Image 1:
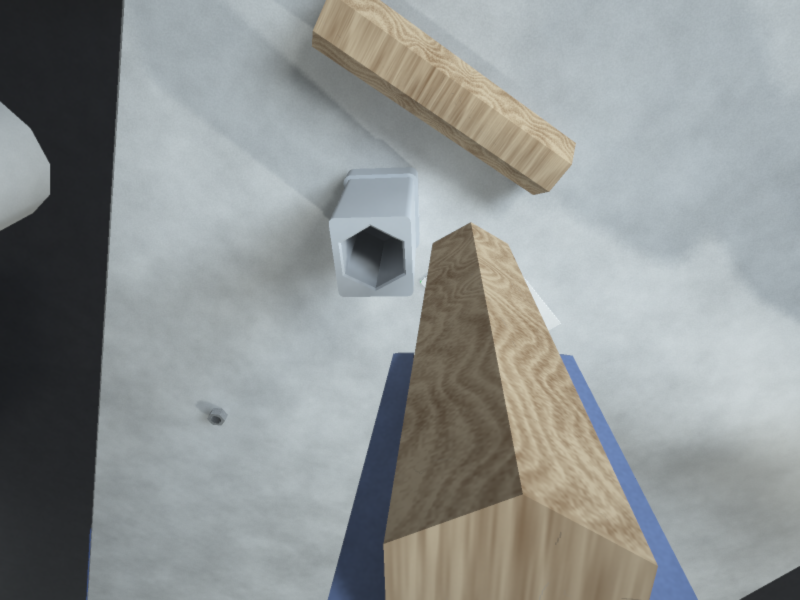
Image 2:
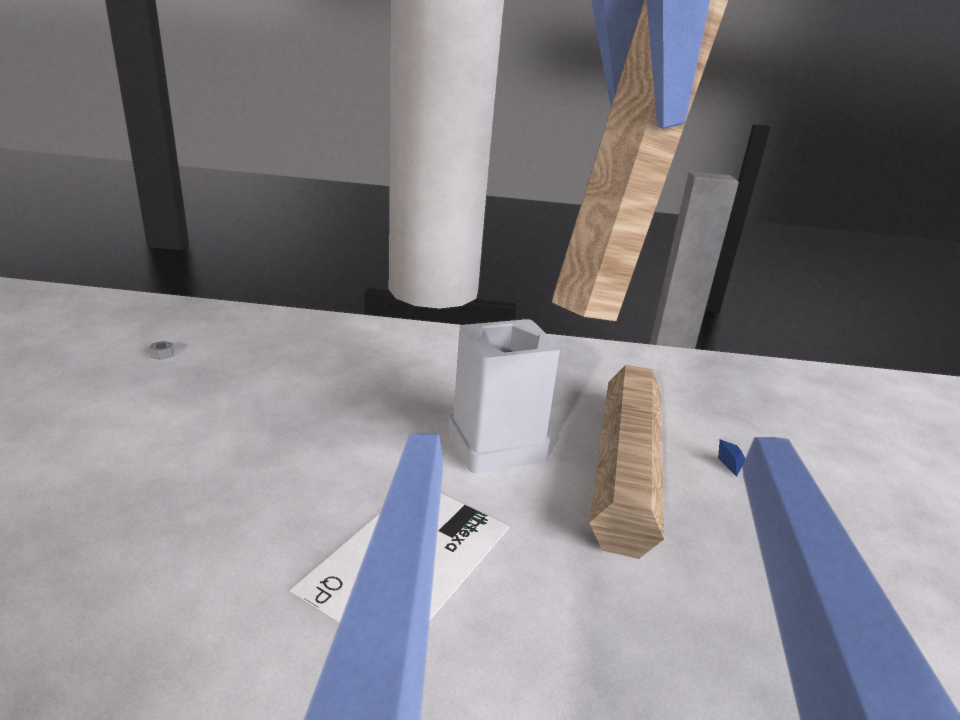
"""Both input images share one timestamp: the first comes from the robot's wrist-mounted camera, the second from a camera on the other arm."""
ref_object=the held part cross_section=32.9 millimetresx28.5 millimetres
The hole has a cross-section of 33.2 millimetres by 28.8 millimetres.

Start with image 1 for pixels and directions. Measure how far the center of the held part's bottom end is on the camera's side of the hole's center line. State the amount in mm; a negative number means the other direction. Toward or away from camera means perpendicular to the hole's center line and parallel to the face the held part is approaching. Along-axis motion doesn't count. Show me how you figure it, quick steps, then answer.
Image 1: leading end at [469, 264], hole at [372, 259]
Image 2: leading end at [583, 307], hole at [508, 337]
Let g be the gap along the axis, d the offset away from image 1's camera, and s the offset to the right in image 1
s ≈ 41.1 mm
In image 1 it looks -6.3 mm out along the axis: 0.47 g + 0.86 d - 0.18 s = -6.3
In image 2 it looks 16.7 mm out along the axis: 0.9 g - 0.16 d - 0.4 s = 16.7
Solving: g = 33.8 mm, d = -17.2 mm
Final answer: +17.2
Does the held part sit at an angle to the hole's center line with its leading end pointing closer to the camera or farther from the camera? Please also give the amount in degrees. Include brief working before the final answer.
Leading end at [469, 264]
50 mm back along its center line: [475, 314]
If it were straight, that would be at [481, 344]
The difference has a component of 27.7 px closer to the camera
At about 2.8 px/mm, that's 27.7 / 2.8 = 9.9 mm
Its rear end leans asin(9.9 / 50) = 11° that way, so its leading end points farther from the camera
Final answer: Farther, 11°
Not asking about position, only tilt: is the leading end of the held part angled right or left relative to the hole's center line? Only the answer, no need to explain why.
Right
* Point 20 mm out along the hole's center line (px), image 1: [368, 280]
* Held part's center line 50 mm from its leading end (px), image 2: [620, 194]
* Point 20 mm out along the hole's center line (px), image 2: [512, 301]
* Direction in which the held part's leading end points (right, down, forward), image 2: [-0.25, 0.90, 0.35]
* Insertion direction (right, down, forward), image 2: [-0.08, 0.88, 0.47]
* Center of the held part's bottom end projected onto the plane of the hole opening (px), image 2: [572, 373]
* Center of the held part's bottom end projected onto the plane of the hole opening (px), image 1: [463, 228]
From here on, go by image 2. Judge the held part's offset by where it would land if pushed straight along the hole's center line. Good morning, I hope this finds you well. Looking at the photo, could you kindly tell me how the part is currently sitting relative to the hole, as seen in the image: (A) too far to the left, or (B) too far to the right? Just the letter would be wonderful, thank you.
B
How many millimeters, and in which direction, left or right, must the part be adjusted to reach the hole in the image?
33.1 mm, left
